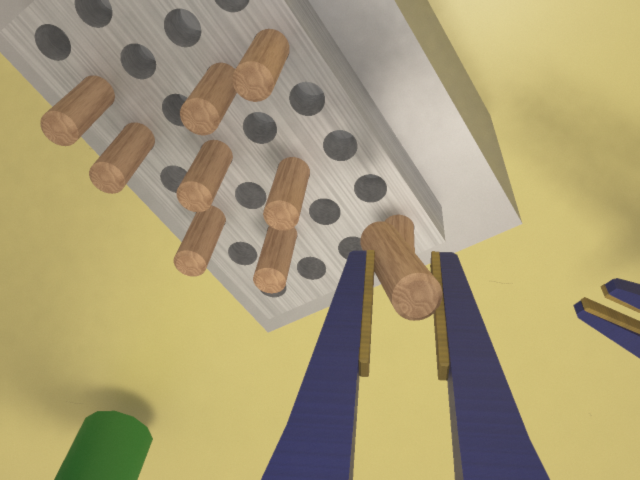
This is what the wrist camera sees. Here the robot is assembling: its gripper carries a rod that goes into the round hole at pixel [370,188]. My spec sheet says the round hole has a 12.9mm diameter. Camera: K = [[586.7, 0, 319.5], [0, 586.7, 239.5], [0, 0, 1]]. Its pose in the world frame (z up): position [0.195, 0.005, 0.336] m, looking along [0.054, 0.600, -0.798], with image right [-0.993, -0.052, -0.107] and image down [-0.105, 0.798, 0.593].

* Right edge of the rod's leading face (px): x=393, y=238
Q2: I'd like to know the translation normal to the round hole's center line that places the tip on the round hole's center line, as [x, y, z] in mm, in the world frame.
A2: [3.6, 7.2, 0.0]
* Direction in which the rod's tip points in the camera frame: [-0.09, -0.29, 0.95]
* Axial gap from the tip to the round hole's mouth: 42.1 mm
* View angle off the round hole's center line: 31 degrees
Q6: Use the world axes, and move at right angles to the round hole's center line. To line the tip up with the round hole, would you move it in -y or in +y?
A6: +y
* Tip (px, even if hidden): x=378, y=238
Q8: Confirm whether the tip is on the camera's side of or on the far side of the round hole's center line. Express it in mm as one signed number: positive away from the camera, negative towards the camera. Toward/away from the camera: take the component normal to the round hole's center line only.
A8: -7.0
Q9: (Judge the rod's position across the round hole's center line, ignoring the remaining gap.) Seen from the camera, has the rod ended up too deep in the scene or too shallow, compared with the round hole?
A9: Too shallow
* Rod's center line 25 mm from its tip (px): x=395, y=264
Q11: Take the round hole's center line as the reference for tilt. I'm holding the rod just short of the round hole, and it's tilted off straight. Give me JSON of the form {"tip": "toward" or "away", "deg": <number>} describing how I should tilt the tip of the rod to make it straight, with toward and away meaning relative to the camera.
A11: {"tip": "toward", "deg": 20}
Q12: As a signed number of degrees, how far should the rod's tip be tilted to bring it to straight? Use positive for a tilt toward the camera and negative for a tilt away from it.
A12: +20°
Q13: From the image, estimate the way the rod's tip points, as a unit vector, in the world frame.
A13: [0.17, 0.35, -0.92]
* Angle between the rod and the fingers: 23 degrees
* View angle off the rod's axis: 20 degrees
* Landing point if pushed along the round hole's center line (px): x=381, y=173
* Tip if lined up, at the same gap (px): x=365, y=255
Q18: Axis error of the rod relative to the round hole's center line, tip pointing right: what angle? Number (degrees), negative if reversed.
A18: -11
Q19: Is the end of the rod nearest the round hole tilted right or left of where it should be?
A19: left
